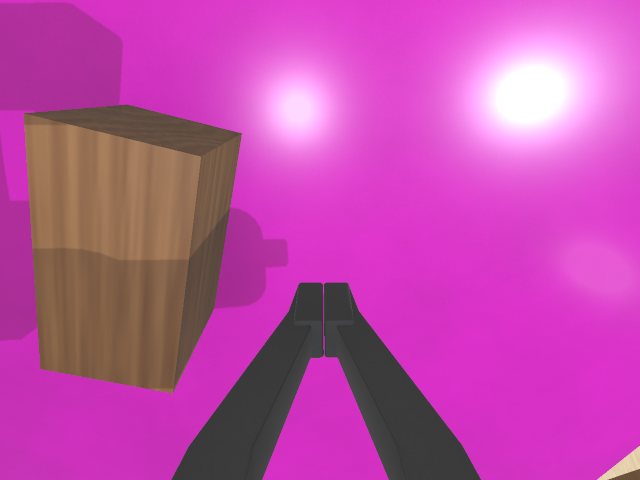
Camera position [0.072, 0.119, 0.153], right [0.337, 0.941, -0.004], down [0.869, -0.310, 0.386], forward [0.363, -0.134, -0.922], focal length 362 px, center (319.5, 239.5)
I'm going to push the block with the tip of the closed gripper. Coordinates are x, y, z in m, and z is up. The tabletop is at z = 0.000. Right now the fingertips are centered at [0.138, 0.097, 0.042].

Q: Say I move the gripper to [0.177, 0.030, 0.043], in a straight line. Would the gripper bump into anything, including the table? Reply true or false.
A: false

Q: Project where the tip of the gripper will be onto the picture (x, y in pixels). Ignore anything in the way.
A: [204, 423]

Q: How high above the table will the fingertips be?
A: 0.043 m

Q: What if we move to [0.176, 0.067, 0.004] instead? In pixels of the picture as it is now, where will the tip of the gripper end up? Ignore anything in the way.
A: [293, 337]

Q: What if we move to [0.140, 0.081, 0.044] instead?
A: [283, 320]
